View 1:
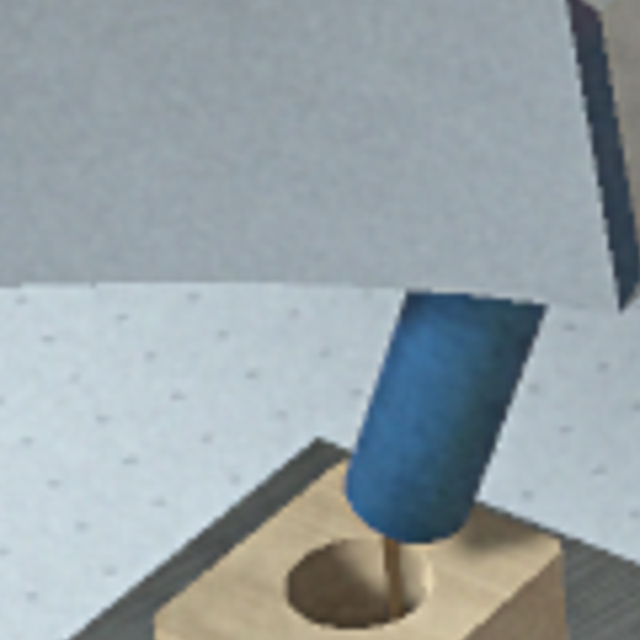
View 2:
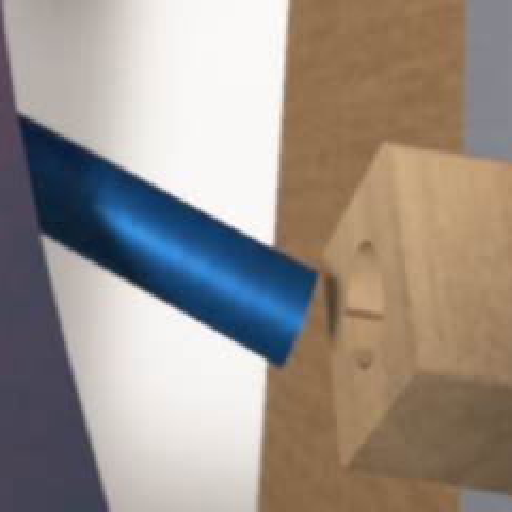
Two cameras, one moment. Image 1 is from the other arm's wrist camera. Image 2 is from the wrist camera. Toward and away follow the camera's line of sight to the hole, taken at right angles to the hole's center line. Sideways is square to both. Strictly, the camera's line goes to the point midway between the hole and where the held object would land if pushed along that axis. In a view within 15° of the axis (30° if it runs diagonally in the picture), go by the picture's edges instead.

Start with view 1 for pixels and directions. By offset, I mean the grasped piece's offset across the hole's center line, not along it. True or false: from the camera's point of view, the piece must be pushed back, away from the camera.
False
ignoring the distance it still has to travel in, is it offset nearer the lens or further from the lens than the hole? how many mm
further from the lens, 3 mm
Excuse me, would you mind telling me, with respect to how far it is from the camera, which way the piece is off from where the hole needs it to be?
Too far from the camera
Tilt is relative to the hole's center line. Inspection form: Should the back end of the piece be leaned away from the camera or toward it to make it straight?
The back end should be leaned 14.6° away from the camera.
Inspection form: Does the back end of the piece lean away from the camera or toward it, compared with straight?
The back end leans 14.6° toward the camera.
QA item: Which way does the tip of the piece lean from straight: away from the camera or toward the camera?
The tip leans 14.6° away from the camera.
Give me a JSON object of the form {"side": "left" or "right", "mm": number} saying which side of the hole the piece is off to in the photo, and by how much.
{"side": "right", "mm": 3}
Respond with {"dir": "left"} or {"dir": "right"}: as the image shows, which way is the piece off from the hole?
{"dir": "right"}
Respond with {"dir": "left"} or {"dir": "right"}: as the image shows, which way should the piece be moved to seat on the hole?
{"dir": "left"}
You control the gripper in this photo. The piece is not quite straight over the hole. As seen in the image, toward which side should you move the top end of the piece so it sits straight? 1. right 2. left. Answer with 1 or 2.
2
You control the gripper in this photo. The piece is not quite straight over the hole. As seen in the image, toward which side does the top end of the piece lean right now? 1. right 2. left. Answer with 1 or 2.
1
